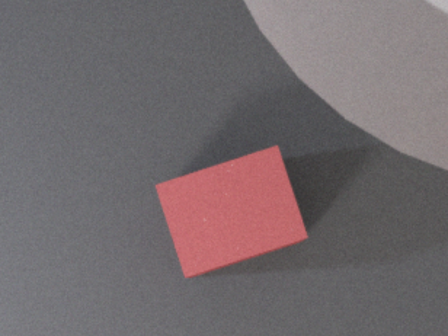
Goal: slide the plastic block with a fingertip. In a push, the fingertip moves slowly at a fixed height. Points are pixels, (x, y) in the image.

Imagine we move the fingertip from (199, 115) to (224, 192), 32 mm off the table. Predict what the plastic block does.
It slides along with almost no turn.
